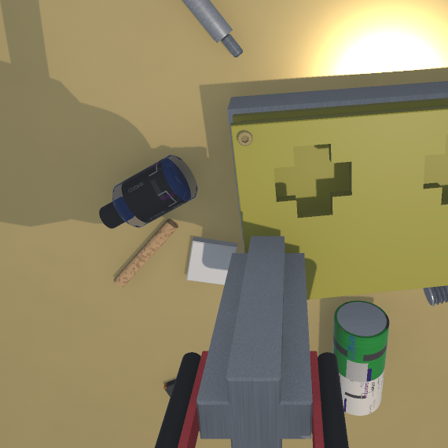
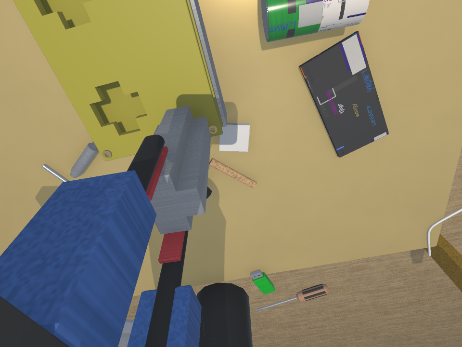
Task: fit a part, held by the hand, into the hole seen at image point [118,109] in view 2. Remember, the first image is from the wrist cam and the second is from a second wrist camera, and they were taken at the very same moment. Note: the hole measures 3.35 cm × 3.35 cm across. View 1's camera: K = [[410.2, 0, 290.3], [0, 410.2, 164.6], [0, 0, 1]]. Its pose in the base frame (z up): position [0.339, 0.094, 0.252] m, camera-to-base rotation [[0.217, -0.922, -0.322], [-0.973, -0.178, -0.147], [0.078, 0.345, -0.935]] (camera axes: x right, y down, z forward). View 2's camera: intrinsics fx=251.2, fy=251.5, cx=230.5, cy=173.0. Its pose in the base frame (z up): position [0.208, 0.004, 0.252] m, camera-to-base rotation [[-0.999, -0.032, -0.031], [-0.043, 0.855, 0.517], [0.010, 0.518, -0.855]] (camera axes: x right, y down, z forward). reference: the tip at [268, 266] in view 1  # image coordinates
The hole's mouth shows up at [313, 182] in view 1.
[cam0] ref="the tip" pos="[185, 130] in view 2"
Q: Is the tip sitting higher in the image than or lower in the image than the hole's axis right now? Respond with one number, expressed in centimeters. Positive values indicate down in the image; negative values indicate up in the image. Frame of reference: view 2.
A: 1.31
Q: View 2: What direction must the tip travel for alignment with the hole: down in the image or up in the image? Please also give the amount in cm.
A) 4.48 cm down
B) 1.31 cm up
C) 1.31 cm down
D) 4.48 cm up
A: B
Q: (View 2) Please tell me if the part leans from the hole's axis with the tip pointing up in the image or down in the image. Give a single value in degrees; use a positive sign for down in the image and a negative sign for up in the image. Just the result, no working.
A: -4.4
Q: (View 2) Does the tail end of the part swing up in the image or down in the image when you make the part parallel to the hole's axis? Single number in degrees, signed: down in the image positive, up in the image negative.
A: -4.4
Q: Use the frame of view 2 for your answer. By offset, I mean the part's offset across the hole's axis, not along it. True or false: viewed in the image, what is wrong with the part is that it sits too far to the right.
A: True
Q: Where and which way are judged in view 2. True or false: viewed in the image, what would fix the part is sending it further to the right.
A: False
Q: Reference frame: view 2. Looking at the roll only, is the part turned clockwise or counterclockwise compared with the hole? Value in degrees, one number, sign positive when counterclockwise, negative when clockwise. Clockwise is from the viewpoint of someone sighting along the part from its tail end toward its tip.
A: -3.4
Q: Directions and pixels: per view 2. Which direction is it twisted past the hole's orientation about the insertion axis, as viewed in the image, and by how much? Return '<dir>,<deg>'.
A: clockwise,3.4
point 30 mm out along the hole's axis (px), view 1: [324, 213]
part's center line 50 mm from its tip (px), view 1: [261, 351]
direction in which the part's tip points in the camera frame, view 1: [0.00, -0.35, 0.94]
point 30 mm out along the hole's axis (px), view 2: [98, 126]
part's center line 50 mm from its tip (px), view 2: [173, 173]
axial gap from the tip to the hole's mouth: 0.31 cm
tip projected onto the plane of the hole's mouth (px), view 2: [185, 128]
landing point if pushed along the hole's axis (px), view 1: [268, 262]
